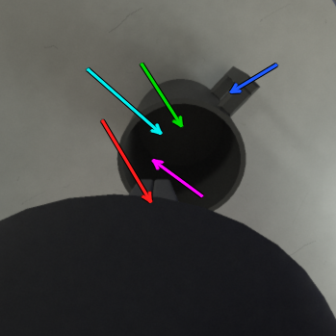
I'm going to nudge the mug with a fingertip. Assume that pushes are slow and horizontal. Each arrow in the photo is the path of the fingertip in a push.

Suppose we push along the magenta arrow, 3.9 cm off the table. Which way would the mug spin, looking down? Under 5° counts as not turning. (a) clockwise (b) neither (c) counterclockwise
a
